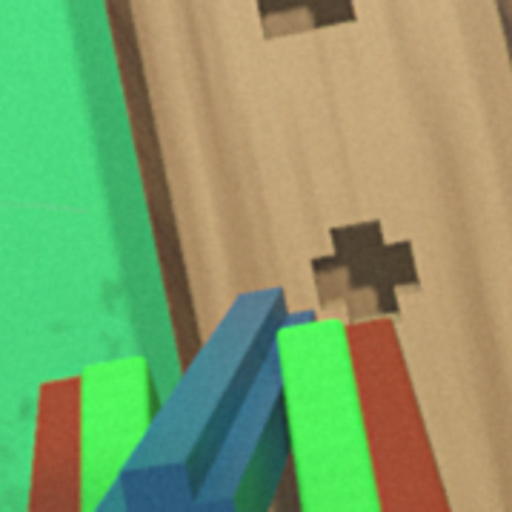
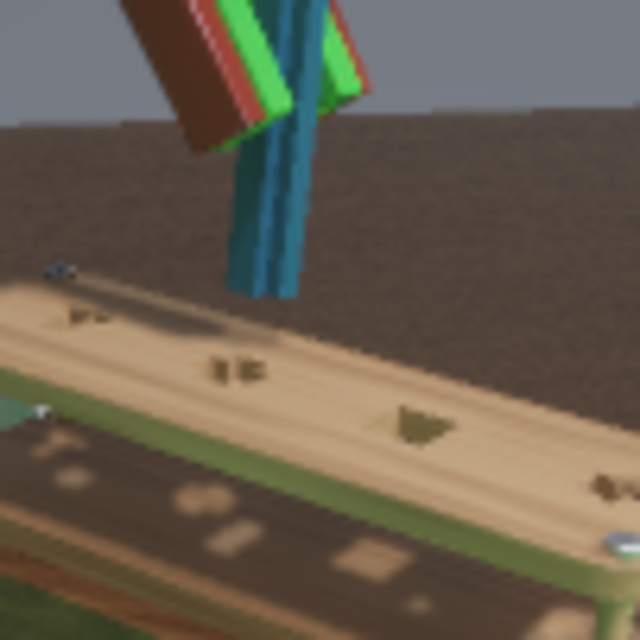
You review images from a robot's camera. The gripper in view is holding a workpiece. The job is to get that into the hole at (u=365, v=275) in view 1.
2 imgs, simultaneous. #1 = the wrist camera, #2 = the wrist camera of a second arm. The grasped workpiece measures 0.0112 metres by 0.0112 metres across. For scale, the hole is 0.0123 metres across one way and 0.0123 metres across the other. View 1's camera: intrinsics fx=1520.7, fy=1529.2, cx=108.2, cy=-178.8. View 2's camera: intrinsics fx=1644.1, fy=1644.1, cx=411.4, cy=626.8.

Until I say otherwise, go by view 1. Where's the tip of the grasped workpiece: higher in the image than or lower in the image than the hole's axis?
Lower

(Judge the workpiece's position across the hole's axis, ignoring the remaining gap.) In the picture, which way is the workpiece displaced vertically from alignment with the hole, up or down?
Down

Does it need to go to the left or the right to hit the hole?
right

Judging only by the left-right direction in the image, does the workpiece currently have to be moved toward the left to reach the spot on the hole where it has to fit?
No
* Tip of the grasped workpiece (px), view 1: (271, 340)
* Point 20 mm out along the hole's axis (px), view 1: (374, 312)
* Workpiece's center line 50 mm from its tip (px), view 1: (195, 488)
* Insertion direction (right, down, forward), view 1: [0.12, 0.09, 0.99]
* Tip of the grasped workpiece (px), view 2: (261, 289)
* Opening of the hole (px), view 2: (230, 370)
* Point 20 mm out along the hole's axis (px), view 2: (231, 251)
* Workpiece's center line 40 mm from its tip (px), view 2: (285, 40)
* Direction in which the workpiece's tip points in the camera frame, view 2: [-0.14, 0.90, 0.42]
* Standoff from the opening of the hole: 10.1 mm
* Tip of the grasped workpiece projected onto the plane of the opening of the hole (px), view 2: (260, 346)
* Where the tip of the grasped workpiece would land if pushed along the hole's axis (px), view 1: (272, 319)
